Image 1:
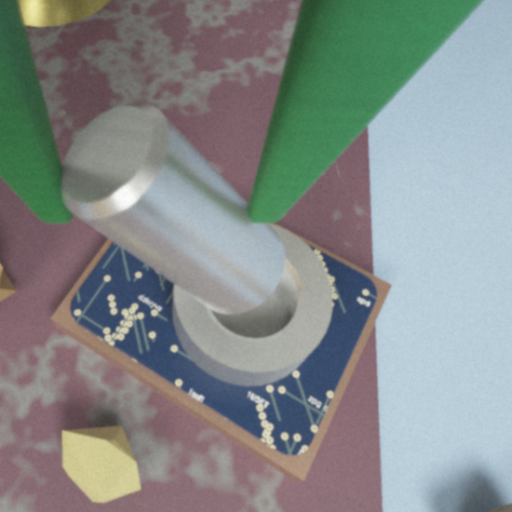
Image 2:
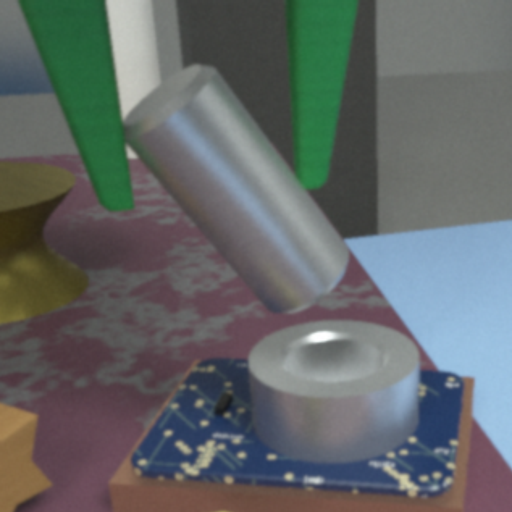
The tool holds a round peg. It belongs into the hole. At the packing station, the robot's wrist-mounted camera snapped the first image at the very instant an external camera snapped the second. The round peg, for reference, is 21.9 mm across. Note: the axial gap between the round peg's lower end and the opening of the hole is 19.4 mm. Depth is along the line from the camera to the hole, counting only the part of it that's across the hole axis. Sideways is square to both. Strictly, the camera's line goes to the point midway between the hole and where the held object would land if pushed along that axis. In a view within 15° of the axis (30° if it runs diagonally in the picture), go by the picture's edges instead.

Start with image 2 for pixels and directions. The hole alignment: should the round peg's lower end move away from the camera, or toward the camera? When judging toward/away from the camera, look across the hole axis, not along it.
away

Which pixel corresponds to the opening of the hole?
[334, 355]

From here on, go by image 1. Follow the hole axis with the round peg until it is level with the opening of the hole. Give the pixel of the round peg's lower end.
[231, 297]

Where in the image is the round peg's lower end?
[241, 268]

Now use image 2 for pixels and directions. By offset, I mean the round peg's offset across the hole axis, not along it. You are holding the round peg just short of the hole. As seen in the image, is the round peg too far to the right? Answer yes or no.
No

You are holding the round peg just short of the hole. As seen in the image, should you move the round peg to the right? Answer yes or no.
Yes

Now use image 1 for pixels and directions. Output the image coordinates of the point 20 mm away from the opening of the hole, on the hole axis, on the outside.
[265, 260]

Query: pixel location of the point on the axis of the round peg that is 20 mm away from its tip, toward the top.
[195, 229]

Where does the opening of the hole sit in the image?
[252, 291]

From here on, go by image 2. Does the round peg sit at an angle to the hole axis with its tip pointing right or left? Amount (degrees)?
32° right

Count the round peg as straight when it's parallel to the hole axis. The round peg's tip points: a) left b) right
b

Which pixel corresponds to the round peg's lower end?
[311, 283]

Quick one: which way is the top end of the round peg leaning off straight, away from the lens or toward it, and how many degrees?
Toward the lens, 7°

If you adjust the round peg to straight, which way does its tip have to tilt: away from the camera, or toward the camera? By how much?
Toward the camera, 7 degrees

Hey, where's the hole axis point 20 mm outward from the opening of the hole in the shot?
[331, 274]

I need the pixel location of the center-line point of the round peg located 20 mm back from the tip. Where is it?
[255, 212]

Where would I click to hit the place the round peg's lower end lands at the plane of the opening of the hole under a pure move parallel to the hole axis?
[315, 363]
